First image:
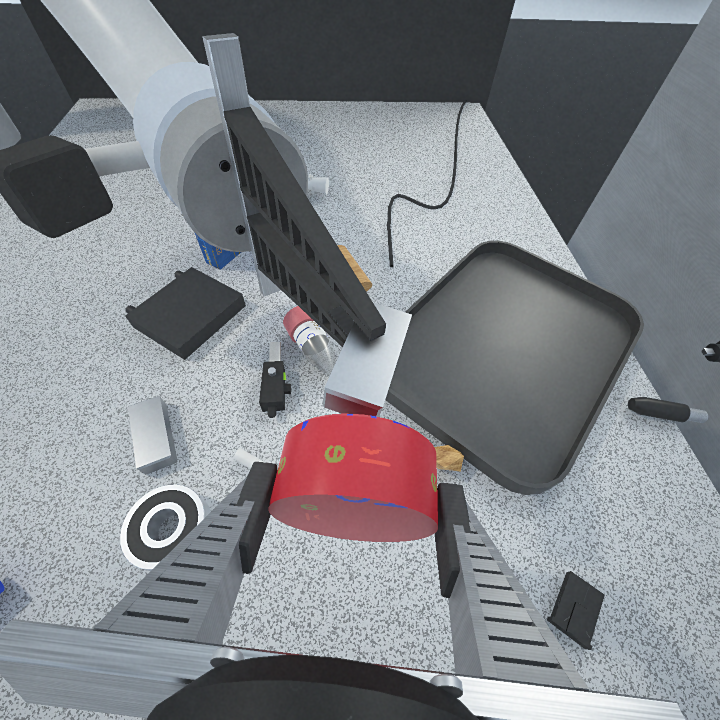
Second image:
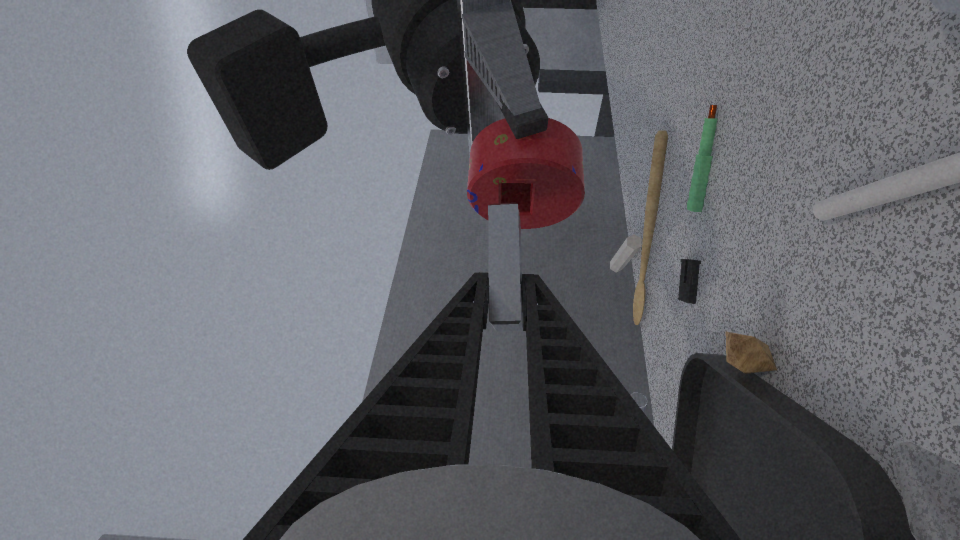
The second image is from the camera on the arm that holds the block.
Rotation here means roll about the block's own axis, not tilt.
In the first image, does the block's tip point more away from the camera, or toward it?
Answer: Toward
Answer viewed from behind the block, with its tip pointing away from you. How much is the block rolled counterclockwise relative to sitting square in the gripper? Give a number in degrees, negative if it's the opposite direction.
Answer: 5.0
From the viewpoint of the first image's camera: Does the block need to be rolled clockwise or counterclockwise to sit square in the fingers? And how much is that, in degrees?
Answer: Counterclockwise, 5.0 deg
